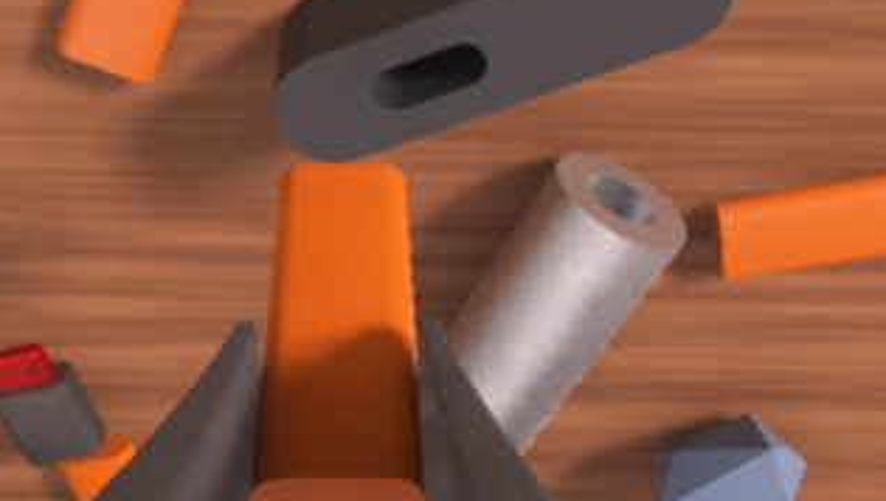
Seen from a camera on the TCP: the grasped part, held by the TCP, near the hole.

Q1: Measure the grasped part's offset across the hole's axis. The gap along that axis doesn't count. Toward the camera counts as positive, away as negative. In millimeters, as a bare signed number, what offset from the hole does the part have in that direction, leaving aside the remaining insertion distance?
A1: -2.3

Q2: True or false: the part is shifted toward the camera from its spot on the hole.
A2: False

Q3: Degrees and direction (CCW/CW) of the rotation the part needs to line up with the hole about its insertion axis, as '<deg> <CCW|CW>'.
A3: 22 CCW

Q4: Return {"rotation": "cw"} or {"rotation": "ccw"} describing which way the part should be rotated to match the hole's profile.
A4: {"rotation": "ccw"}

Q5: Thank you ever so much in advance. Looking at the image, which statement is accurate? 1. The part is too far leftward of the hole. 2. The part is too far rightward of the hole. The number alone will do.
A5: 1

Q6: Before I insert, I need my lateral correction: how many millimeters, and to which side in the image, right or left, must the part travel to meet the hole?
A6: 15.0 mm, right
